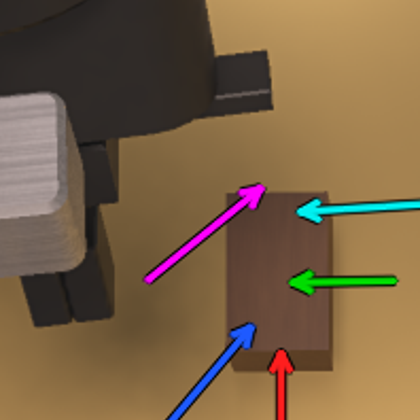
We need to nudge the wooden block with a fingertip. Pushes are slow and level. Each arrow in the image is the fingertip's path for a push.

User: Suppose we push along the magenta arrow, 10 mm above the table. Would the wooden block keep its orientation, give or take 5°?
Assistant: No.
